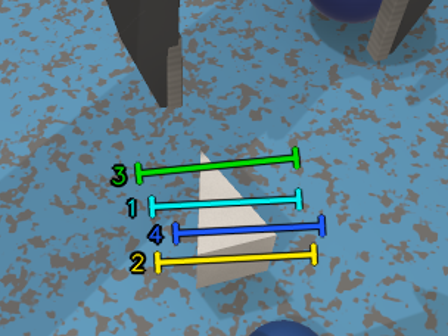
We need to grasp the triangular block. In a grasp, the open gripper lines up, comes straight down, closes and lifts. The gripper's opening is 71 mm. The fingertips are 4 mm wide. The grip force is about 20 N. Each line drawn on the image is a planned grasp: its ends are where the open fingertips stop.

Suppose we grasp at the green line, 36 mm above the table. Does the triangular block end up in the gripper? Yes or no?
No
